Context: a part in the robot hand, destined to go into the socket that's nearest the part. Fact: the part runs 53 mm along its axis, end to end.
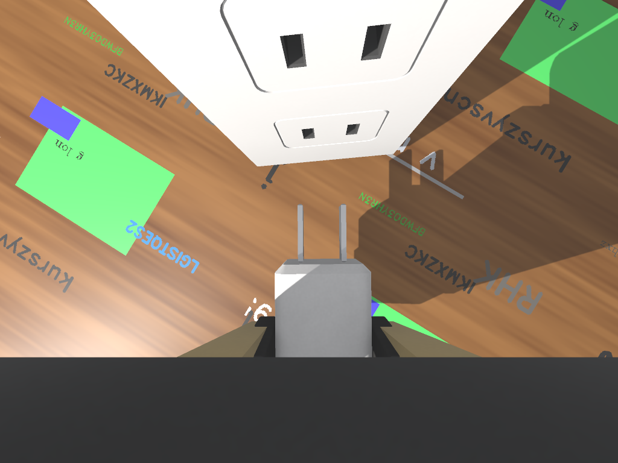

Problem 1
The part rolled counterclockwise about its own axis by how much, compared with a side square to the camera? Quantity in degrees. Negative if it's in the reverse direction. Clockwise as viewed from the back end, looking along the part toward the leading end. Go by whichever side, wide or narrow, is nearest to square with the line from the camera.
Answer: -2
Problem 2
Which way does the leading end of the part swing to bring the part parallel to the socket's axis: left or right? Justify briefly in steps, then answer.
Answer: Leading end at (321, 204)
30 mm back along its center line: (322, 303)
If it were straight, that would be at (329, 303)
The difference has a component of 7.2 px left
At about 3.31 px/mm, that's 7.2 / 3.31 = 2.2 mm
Its back end leans asin(2.2 / 30) = 4° that way, so its leading end points right
Answer: Left
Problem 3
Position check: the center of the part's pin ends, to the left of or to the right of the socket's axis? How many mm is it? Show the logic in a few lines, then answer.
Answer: Leading end at (321, 204), socket at (330, 131)
Gap along the axis ≈ 20.3 mm
Pushed straight in, it lands at (316, 138)
Its miss has a component of 15.0 px left
Scale that way ≈ 3.38 px/mm
Offset = 15.0 / 3.38 = 4.4 mm
Answer: 4.4 mm left
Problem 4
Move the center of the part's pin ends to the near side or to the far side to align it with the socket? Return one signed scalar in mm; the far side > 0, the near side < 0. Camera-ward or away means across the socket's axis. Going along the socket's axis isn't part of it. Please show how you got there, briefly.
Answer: Leading end at (321, 204), socket at (330, 131)
Gap along the axis ≈ 20.3 mm
Pushed straight in, it lands at (316, 138)
Its miss has a component of 5.3 px to the far side
Scale that way ≈ 1.15 px/mm
Offset = 5.3 / 1.15 = 4.6 mm
Answer: -4.6
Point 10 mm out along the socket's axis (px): (333, 166)
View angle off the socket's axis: 70°
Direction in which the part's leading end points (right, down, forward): [-0.01, -1.00, 0.01]
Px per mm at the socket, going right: 3.5
